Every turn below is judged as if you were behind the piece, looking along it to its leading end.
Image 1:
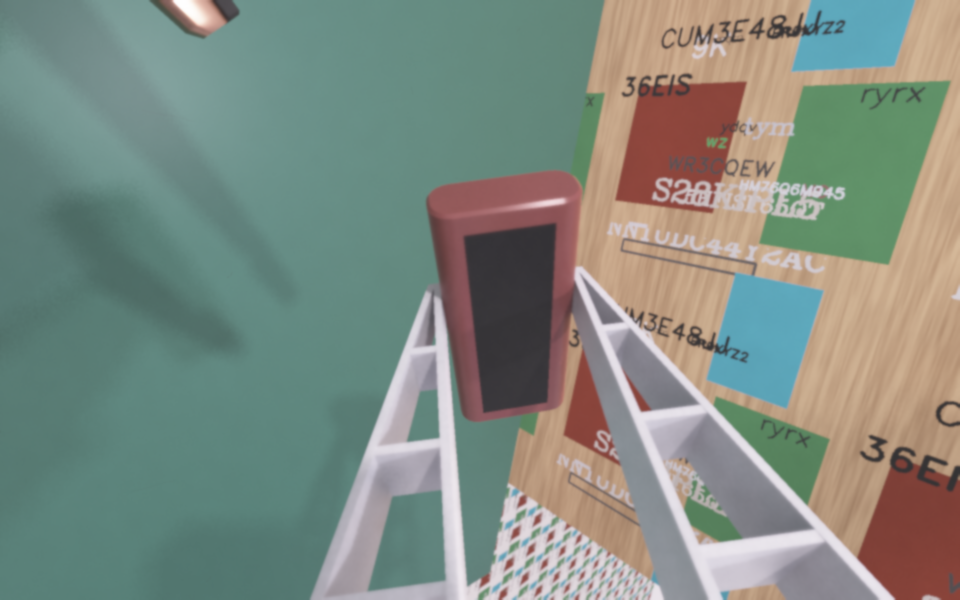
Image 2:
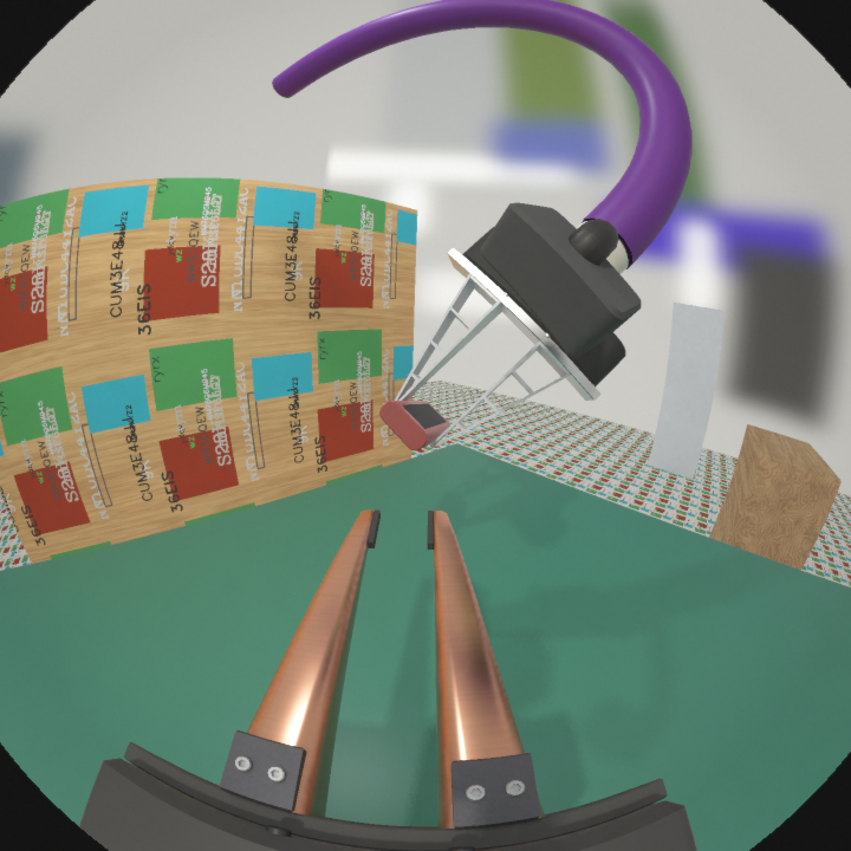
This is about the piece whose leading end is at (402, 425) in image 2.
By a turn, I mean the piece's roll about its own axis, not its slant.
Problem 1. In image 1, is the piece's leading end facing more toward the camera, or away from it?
toward
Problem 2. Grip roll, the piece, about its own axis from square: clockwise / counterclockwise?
clockwise
